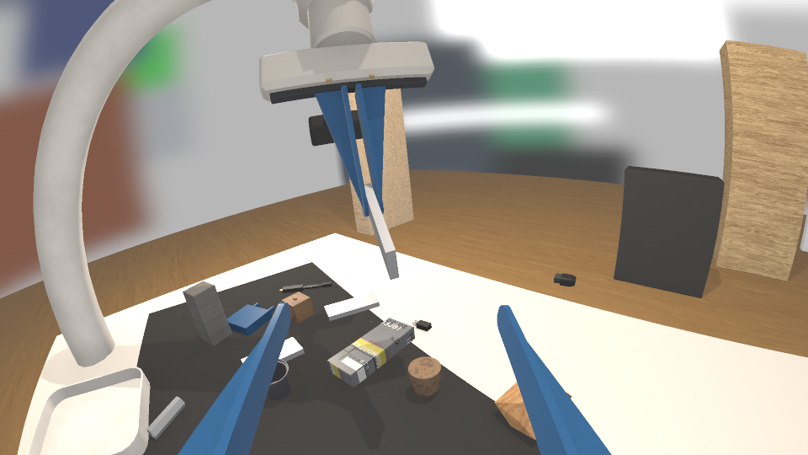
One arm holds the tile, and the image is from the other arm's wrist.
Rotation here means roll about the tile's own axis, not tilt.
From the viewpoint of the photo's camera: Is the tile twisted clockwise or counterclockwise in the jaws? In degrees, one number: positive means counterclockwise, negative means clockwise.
7
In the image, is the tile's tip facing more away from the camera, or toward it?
Toward
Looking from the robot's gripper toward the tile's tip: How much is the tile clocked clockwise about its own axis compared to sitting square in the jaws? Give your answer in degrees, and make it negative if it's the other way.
7
